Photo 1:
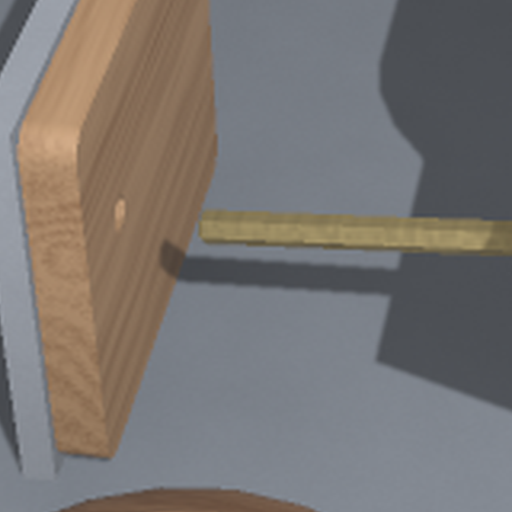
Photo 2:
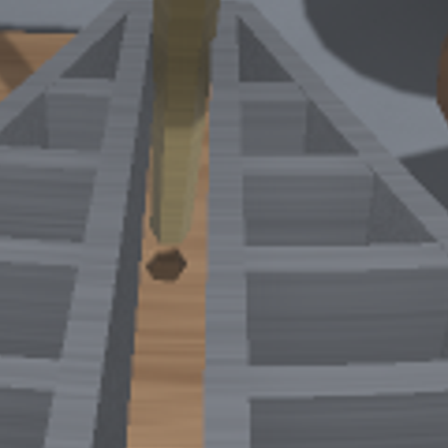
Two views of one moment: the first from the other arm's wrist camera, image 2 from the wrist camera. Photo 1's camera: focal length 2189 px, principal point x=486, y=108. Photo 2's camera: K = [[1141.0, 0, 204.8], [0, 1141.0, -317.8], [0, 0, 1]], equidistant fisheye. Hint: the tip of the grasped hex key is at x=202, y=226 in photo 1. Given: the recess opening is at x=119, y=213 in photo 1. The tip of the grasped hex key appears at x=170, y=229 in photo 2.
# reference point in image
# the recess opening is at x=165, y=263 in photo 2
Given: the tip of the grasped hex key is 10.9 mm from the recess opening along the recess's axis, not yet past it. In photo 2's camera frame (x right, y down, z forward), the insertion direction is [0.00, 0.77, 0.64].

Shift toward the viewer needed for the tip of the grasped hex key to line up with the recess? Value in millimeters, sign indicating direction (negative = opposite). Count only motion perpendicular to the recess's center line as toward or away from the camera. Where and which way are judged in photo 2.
-0.1

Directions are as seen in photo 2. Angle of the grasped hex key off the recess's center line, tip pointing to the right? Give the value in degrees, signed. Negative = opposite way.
-2

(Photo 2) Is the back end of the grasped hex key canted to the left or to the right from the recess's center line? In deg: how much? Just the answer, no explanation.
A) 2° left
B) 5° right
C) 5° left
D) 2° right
D

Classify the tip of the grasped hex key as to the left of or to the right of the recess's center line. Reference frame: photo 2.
right

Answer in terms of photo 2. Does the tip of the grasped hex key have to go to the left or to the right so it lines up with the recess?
left

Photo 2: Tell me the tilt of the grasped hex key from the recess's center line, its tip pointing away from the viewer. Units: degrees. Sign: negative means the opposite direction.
8

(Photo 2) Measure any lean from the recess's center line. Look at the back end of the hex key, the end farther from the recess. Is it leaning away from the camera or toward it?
Toward it
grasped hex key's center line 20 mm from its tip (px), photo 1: x=356, y=232
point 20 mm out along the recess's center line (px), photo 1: x=275, y=230
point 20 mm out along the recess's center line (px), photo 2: x=160, y=194
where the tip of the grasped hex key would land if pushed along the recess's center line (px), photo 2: x=172, y=264
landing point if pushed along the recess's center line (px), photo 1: x=118, y=217

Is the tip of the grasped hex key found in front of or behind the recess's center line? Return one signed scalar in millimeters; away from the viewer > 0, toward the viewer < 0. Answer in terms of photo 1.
-0.7
